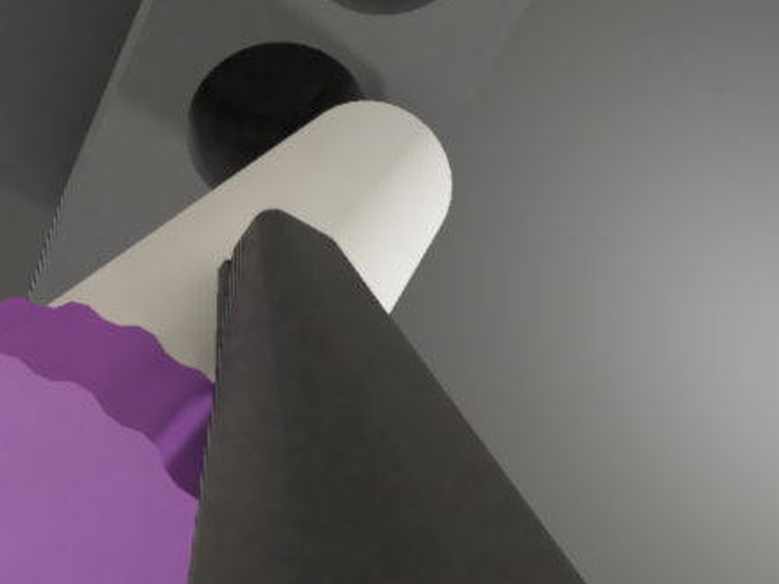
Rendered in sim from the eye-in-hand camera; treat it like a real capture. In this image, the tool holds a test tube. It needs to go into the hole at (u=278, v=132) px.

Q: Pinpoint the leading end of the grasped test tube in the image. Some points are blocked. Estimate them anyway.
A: x=369, y=182
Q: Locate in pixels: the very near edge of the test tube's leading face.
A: x=360, y=108
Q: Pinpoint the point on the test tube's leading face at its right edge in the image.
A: x=442, y=171
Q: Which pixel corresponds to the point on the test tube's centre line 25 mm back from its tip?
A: x=329, y=225
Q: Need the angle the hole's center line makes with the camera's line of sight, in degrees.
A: 21.4 degrees
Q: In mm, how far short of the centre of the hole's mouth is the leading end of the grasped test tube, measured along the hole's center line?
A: 4.6 mm
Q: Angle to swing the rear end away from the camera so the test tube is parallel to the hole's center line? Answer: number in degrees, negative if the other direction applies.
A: 13.4
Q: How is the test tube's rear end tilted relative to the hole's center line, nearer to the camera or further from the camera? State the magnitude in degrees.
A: Nearer, 13.4 degrees
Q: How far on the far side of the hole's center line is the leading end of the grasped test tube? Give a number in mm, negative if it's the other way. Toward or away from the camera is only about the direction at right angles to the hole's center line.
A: 9.8
